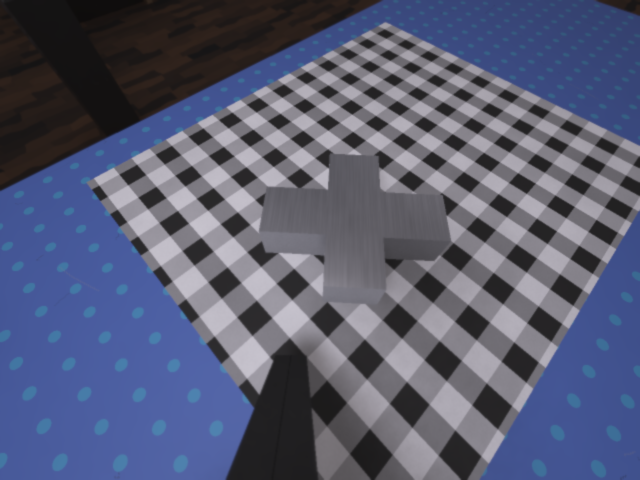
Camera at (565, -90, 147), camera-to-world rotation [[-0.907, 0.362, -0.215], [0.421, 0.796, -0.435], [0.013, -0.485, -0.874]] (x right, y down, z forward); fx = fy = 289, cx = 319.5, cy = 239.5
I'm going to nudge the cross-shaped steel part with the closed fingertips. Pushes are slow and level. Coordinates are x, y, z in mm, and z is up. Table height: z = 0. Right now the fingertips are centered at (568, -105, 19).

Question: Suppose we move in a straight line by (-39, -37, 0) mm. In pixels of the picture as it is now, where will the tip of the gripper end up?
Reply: (337, 255)

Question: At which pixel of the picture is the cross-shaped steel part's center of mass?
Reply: (351, 224)

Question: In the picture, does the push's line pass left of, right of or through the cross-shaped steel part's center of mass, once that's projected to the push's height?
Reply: Through it

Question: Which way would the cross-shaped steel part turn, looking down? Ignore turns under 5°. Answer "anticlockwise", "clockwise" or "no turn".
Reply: no turn
